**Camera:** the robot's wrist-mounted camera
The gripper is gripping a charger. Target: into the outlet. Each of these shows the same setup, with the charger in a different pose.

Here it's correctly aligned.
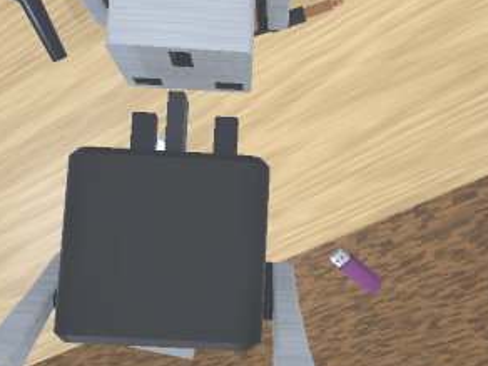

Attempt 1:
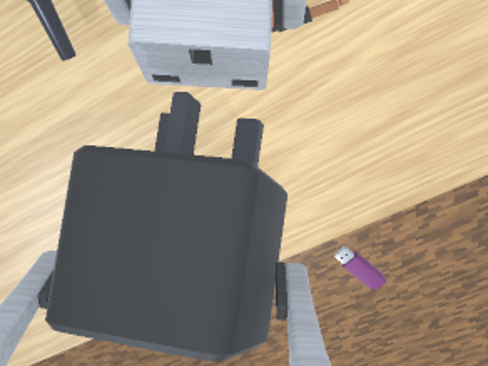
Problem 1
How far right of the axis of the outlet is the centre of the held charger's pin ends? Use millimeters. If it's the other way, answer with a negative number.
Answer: -0.4
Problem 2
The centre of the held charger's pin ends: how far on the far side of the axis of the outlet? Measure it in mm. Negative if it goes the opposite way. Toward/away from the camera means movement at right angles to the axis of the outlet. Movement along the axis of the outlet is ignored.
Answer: -5.3
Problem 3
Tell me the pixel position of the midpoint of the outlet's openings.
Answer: [203, 68]

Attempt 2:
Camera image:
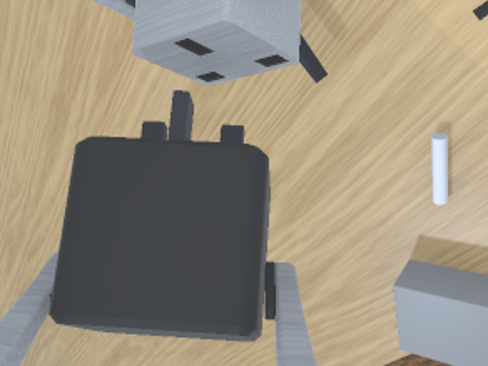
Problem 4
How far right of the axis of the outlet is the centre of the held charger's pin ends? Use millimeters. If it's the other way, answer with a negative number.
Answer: -6.0
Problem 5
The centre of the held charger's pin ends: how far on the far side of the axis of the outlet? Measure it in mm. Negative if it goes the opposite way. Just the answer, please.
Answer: 5.7
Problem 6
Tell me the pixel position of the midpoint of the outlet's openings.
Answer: [215, 57]

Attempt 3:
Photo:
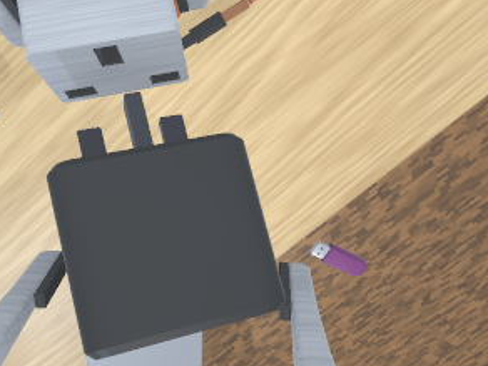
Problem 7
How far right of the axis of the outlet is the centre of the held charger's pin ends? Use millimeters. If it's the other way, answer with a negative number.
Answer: 1.8
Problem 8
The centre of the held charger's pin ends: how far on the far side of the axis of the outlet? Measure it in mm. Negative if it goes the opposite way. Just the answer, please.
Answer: 7.2
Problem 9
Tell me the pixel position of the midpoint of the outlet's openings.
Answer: [115, 69]

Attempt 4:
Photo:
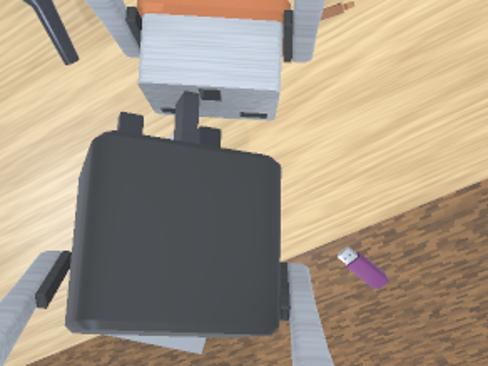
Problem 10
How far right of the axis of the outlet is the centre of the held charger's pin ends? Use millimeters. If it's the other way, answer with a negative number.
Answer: -8.4
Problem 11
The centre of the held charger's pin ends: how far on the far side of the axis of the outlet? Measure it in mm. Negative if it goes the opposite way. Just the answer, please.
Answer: 1.2
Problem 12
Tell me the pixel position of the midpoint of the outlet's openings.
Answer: [212, 103]

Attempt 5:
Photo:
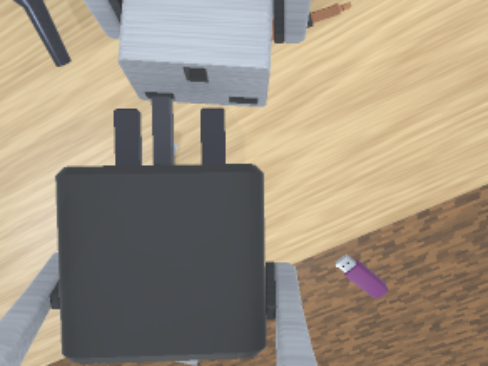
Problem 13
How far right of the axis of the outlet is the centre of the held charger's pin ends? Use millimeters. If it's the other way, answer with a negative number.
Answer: -7.6
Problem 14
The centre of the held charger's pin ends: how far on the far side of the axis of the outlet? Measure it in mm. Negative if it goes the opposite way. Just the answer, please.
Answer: -0.7
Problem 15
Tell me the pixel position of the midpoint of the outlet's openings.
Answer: [198, 85]

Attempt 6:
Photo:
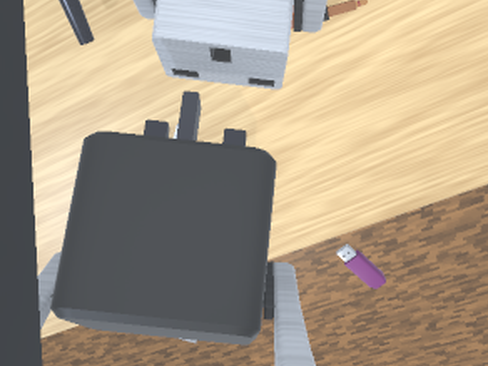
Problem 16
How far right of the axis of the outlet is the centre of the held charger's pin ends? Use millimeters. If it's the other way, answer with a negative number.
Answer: -5.8
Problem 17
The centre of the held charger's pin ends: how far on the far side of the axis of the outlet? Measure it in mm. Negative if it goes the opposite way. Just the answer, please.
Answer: -1.4
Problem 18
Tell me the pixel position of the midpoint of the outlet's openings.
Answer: [222, 65]

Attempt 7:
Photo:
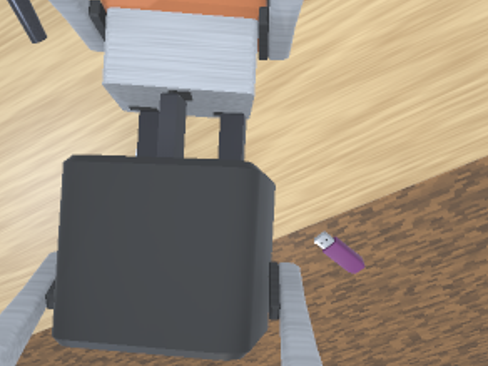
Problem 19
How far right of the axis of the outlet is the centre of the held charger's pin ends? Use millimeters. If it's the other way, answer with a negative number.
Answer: 0.0
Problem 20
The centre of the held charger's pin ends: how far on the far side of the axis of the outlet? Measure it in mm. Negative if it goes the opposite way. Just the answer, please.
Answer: 0.1
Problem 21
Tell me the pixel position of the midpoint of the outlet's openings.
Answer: [183, 103]
